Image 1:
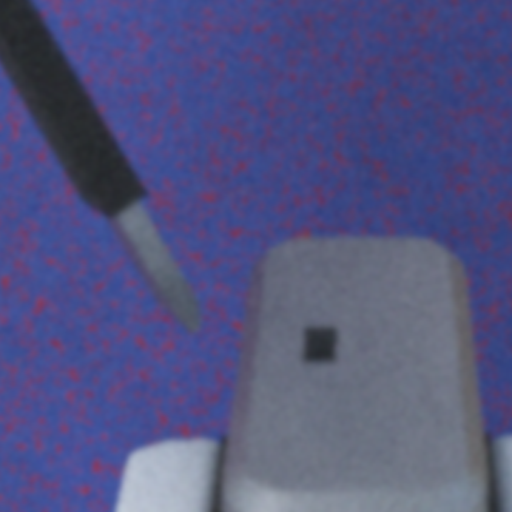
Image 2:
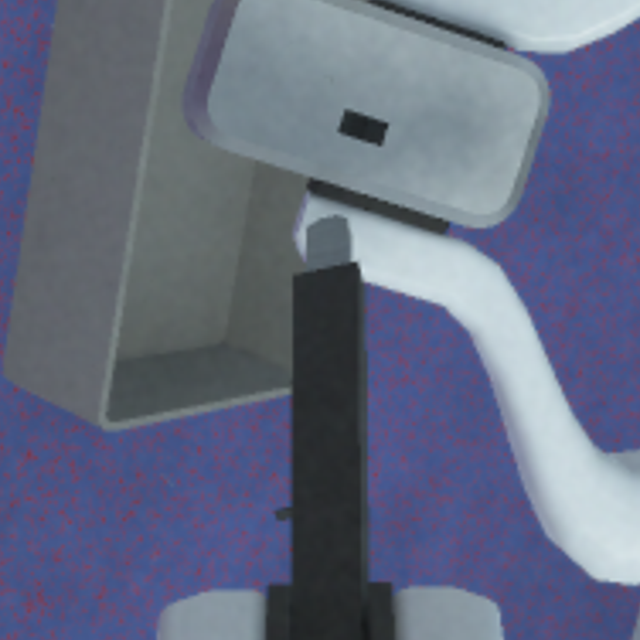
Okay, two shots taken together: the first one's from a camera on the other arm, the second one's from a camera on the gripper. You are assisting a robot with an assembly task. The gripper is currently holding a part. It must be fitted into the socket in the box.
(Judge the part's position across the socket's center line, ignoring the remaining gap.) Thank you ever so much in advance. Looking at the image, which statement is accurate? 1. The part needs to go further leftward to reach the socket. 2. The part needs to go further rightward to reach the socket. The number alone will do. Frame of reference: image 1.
2
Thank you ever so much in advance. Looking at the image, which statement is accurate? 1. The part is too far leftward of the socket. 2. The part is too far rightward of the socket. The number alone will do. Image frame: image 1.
1
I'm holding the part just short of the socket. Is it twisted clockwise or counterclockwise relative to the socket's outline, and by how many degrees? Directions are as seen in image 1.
Counterclockwise, 33 degrees.
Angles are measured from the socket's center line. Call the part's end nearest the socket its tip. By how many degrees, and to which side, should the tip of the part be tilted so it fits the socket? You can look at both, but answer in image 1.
25° to the left
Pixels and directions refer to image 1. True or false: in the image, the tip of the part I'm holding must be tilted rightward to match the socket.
False
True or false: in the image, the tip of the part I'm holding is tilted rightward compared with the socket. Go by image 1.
True
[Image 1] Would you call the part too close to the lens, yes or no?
No
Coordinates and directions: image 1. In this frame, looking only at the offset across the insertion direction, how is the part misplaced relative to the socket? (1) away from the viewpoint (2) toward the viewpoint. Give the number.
1
